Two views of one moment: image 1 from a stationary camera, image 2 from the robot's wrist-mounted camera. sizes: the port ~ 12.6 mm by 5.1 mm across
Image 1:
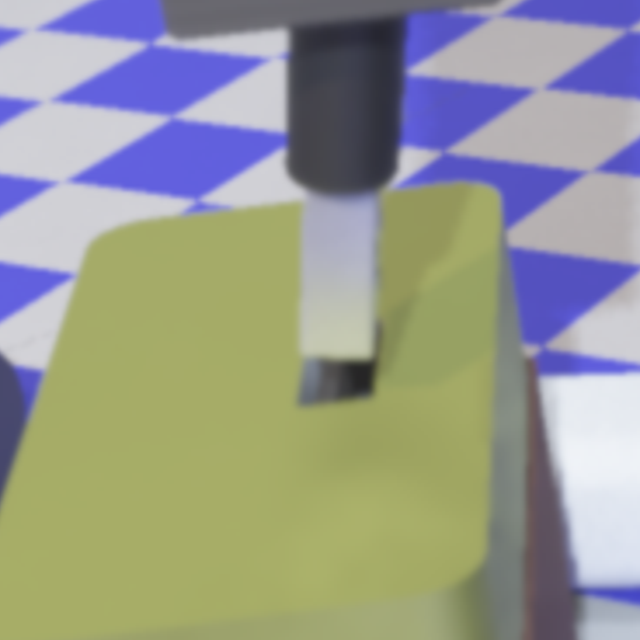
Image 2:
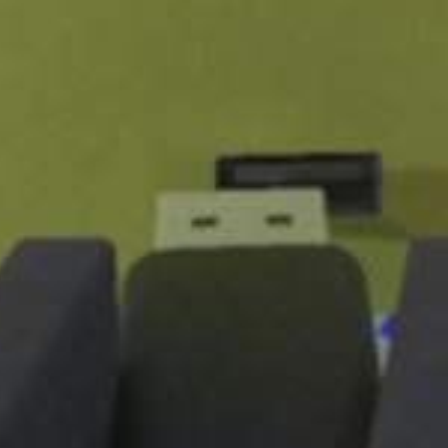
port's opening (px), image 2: [299, 186]
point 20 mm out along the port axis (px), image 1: [292, 82]
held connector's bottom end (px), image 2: [241, 217]

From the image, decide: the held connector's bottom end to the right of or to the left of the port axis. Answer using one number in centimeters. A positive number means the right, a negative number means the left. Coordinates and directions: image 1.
0.05

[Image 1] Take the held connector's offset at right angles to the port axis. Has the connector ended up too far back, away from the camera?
No

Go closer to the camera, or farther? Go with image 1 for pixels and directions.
Farther.
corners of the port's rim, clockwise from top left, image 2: [214, 155], [382, 151], [383, 216], [216, 221]

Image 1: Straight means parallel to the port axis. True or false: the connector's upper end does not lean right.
false

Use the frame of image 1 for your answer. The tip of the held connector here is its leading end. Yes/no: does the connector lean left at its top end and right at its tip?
no
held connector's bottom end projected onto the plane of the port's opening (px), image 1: [353, 388]
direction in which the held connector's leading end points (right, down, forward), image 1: [-0.08, 0.93, 0.36]
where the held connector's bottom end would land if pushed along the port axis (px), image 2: [240, 201]
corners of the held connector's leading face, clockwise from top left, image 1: [312, 279], [381, 282], [372, 360], [300, 358]
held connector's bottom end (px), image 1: [341, 319]
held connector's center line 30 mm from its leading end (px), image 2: [251, 409]
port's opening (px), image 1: [341, 361]
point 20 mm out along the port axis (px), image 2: [310, 252]
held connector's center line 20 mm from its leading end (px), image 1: [349, 28]
